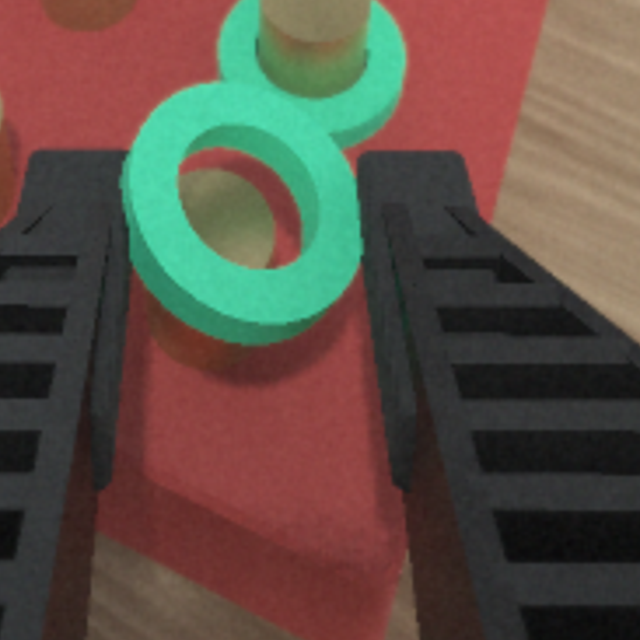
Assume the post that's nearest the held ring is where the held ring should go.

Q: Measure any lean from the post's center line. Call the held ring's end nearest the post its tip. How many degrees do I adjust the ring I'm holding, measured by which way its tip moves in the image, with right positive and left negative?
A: 19°

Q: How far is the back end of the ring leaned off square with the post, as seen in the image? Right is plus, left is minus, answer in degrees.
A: 19°

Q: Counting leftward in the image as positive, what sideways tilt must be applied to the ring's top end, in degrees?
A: 19°

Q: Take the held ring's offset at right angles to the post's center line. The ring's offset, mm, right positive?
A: 2.5 mm

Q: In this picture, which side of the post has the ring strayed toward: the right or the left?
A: It has strayed toward the right.

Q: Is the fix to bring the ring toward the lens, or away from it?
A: Away from the lens, 2.0 mm.

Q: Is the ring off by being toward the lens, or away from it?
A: Toward the lens, 2.0 mm.
